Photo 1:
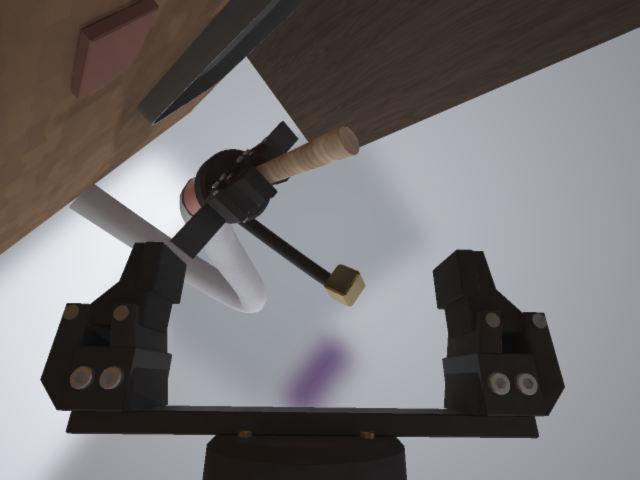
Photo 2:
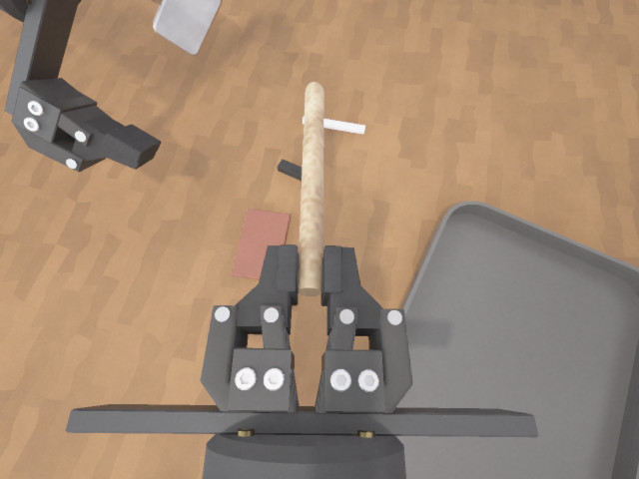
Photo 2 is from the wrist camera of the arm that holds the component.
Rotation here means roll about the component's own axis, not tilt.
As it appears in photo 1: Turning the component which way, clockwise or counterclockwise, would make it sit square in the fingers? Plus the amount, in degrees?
4 deg counterclockwise
